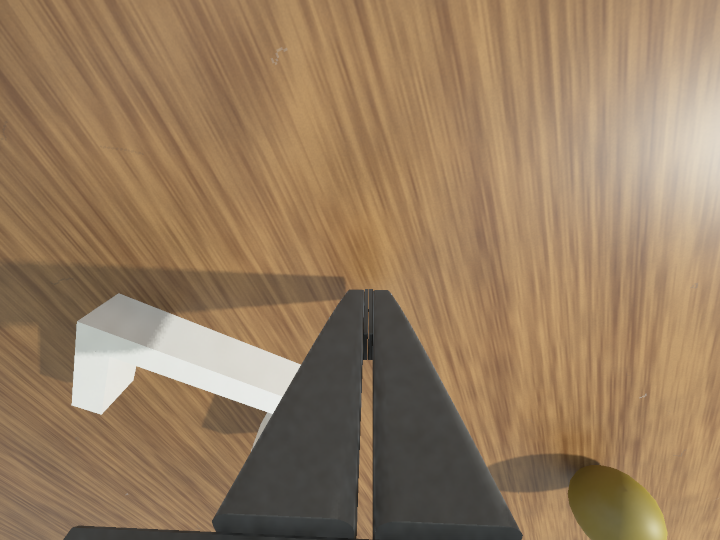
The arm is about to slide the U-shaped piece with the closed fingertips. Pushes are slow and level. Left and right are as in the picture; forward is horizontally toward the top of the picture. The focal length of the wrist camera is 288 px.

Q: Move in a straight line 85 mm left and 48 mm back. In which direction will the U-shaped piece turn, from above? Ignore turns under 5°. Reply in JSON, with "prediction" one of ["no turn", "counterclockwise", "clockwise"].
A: {"prediction": "no turn"}

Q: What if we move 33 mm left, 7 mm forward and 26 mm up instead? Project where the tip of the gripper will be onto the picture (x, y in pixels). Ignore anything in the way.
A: (275, 322)
